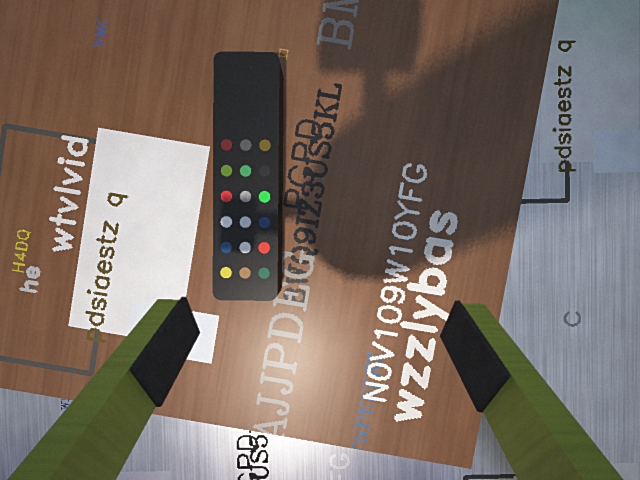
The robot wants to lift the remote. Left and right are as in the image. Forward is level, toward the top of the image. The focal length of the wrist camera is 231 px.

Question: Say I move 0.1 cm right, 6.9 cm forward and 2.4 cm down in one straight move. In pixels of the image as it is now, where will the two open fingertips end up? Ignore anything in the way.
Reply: (221, 161) and (423, 163)

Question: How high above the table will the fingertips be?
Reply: 4.5 cm

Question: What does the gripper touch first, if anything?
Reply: Nothing

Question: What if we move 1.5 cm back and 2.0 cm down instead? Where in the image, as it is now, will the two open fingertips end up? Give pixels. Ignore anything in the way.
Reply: (217, 330) and (423, 333)

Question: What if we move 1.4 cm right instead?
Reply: (229, 315) and (481, 318)
